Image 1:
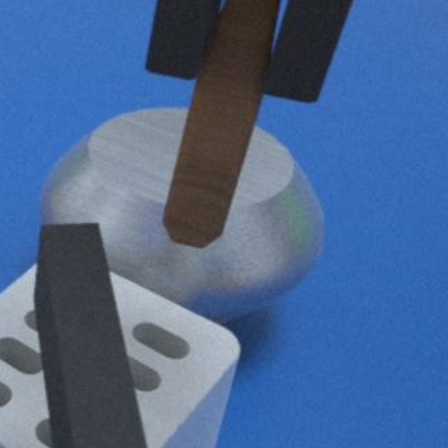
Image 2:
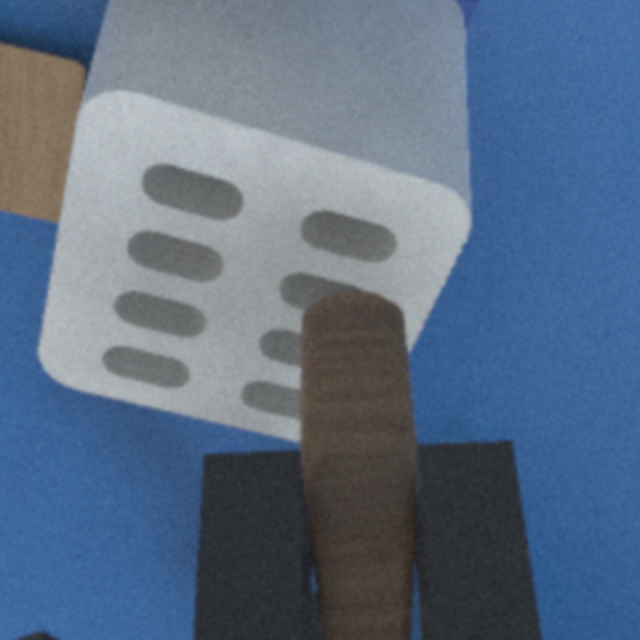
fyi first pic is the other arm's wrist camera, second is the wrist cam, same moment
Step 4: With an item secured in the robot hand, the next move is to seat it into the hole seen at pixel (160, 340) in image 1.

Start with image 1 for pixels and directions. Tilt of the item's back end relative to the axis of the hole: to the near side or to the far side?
Far side
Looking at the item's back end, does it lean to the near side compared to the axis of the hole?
No
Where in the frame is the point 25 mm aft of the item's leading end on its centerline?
(215, 139)
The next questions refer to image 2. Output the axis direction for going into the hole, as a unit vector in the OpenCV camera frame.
[0.01, -0.81, 0.59]
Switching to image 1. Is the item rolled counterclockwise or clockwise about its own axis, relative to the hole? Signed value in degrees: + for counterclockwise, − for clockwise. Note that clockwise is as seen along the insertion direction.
20
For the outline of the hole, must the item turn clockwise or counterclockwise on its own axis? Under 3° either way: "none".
Clockwise
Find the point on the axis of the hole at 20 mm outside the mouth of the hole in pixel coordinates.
(170, 279)
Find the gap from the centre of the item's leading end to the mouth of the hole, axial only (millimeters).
24.2 mm
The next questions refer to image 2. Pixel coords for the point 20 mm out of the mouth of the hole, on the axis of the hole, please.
(343, 331)
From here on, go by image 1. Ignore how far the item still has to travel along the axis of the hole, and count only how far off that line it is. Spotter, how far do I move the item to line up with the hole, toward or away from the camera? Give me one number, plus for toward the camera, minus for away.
+8.8 mm
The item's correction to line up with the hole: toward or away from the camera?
Toward
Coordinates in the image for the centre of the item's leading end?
(187, 241)
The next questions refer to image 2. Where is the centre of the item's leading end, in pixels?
(352, 303)
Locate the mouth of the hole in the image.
(348, 237)
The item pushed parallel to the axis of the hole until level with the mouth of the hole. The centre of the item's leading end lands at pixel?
(357, 187)
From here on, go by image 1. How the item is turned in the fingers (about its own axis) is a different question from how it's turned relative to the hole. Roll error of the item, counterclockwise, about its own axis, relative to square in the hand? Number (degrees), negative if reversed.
0
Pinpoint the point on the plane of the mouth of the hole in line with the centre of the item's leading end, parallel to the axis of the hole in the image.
(175, 316)
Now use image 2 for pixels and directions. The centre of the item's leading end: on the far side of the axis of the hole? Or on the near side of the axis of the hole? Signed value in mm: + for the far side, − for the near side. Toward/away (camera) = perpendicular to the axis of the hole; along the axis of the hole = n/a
-9.1
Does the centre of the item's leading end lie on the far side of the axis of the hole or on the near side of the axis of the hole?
Near side
